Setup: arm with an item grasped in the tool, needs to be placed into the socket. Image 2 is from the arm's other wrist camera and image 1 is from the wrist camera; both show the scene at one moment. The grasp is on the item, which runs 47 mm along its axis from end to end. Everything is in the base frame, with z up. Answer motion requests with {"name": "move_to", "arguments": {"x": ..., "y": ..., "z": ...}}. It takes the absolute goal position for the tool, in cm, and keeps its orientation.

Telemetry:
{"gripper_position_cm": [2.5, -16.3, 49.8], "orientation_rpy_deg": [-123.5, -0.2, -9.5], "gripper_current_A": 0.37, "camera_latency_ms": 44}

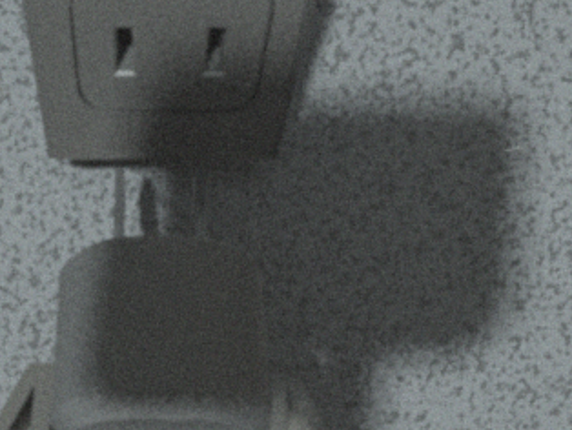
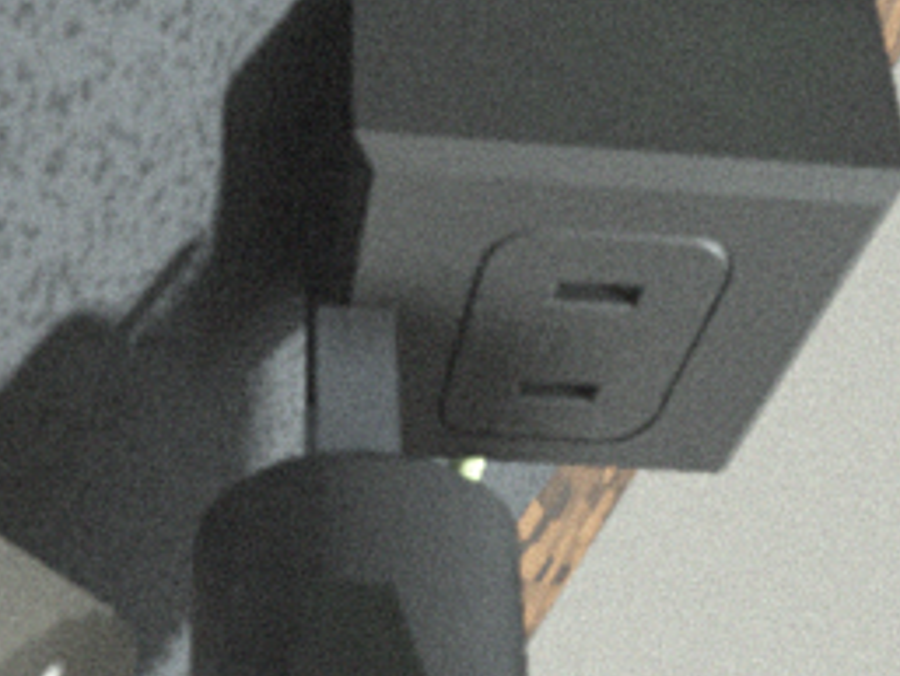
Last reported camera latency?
44 ms
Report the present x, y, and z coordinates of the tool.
[2.5, -16.3, 49.8]
